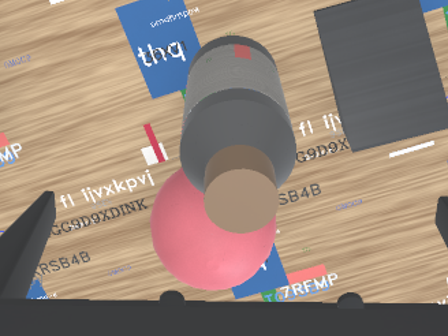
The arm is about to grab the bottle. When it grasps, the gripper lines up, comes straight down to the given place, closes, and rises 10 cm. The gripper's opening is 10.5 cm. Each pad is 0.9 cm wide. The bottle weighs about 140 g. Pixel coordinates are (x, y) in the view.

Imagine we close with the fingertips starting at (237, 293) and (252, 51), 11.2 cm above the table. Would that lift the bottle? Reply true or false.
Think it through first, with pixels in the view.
Way in: clear.
The fingers overlap it by 0.6 cm from their tips.
Width at the pads: 2.7 cm
Once gripped, the pads press on it head-on.
Weight: about 140 g
Center of mass: (235, 118), 0.1 cm horizontally from the middle of where it's gripped
The pads can hold that.
Answer: true
